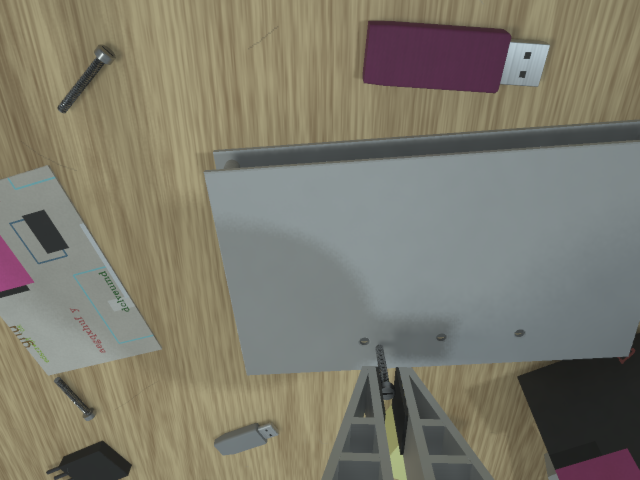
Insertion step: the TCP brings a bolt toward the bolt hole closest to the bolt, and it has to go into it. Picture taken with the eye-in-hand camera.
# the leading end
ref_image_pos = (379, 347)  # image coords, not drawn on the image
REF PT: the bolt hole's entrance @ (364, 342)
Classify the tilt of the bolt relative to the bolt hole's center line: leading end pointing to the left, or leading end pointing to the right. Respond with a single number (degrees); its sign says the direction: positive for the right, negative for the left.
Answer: -1
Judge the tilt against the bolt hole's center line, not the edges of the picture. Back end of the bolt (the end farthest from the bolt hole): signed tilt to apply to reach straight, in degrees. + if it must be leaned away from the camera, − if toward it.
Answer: 8°
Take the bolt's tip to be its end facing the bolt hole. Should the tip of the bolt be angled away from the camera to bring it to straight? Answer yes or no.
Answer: no
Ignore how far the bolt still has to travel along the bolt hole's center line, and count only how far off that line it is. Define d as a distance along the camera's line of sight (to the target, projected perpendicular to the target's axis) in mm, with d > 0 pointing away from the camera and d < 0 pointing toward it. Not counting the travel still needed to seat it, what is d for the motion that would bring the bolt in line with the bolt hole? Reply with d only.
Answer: -1.2
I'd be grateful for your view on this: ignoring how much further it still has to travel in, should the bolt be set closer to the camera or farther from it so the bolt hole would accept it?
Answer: closer
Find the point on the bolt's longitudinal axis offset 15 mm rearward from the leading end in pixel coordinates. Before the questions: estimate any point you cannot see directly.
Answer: (383, 373)
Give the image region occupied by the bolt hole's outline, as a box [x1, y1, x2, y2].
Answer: [359, 338, 369, 345]
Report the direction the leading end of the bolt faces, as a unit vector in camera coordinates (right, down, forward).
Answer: [0.01, -0.41, 0.91]
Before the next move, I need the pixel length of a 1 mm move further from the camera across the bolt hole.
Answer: 2.0
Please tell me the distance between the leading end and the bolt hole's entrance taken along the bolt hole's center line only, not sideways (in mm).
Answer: 2.2
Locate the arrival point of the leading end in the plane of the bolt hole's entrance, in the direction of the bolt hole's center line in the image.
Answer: (378, 343)
